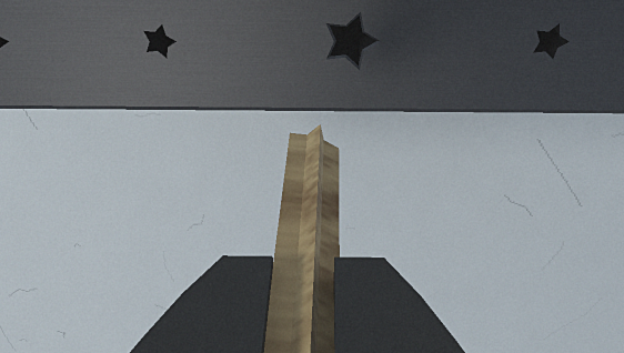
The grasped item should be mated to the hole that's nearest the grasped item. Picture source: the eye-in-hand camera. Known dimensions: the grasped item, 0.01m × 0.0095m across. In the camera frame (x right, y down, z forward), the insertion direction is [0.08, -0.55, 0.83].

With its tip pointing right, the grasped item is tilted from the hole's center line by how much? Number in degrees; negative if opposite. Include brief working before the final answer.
Tip at (311, 147)
50 mm back along its center line: (301, 310)
If it were straight, that would be at (285, 298)
The difference has a component of 17.6 px right
At about 7.33 px/mm, that's 17.6 / 7.33 = 2.4 mm
Its back end leans asin(2.4 / 50) = 3° that way, so its tip points left
Final answer: -3

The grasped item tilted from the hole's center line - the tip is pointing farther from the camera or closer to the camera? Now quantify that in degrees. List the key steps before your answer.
Tip at (311, 147)
50 mm back along its center line: (301, 310)
If it were straight, that would be at (285, 298)
The difference has a component of 10.1 px farther from the camera
At about 5.84 px/mm, that's 10.1 / 5.84 = 1.7 mm
Its back end leans asin(1.7 / 50) = 2° that way, so its tip points closer to the camera
Final answer: 2 deg closer

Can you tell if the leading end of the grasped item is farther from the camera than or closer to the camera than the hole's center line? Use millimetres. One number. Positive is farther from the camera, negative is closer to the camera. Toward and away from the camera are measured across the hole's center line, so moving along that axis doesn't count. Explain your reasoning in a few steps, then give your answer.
Tip at (311, 147), hole at (350, 41)
Gap along the axis ≈ 30.8 mm
Pushed straight in, it lands at (321, 92)
Its miss has a component of 54.3 px farther from the camera
Scale that way ≈ 4.36 px/mm
Offset = 54.3 / 4.36 = 12.5 mm
Final answer: 12.5
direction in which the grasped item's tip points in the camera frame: [0.03, -0.59, 0.81]
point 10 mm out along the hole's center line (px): (349, 55)
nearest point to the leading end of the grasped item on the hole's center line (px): (346, 89)
